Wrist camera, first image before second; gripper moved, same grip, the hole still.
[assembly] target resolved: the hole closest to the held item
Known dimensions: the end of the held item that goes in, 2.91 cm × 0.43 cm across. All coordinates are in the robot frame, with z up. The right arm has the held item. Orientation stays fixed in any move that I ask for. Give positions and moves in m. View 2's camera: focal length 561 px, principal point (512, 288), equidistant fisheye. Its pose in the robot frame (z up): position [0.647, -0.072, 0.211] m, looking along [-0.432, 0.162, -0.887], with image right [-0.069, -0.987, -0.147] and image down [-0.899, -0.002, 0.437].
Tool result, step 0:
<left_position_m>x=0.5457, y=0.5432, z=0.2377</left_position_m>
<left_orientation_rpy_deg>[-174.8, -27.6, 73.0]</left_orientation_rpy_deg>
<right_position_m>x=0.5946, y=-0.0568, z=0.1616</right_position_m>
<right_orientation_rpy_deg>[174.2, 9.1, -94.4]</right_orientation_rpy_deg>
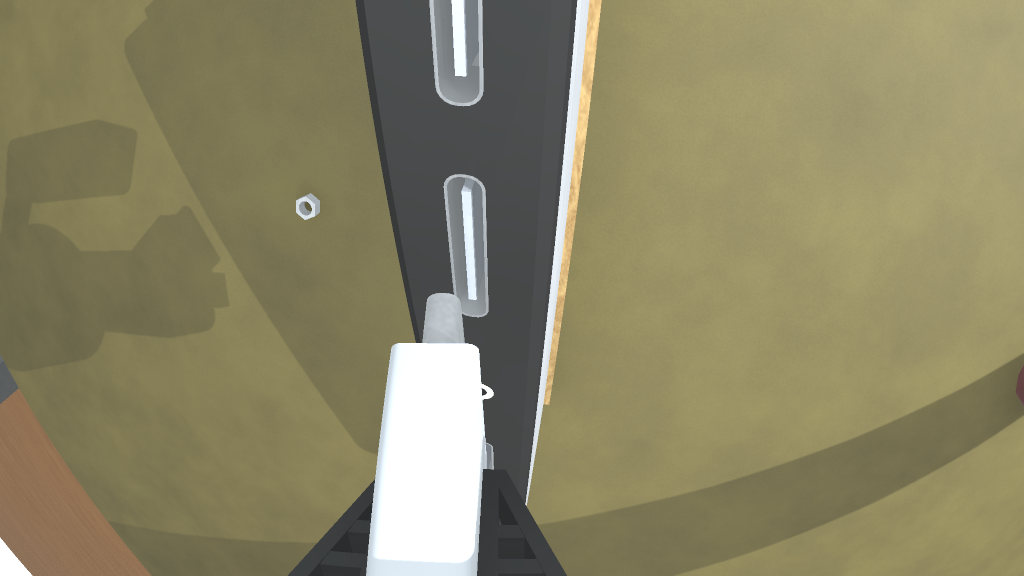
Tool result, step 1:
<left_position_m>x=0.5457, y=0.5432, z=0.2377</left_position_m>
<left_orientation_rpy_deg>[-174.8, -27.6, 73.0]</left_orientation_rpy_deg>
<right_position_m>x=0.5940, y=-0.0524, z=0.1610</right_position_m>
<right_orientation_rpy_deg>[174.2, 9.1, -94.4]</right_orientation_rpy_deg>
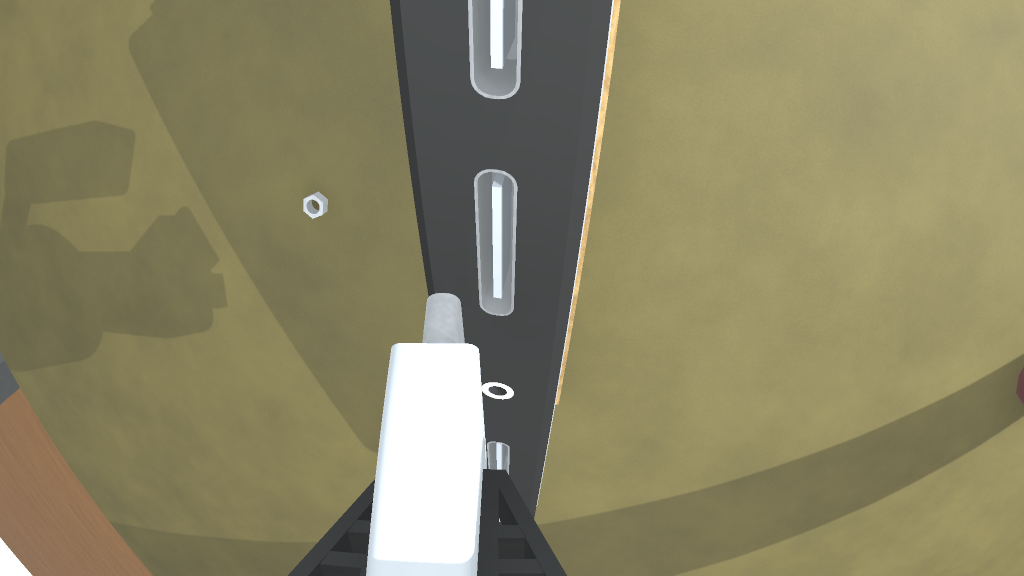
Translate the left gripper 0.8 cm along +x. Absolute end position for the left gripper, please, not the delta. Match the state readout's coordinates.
x=0.5537, y=0.5432, z=0.2377

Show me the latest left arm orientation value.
[-174.8, -27.6, 73.0]

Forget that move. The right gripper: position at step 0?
x=0.5946, y=-0.0568, z=0.1616
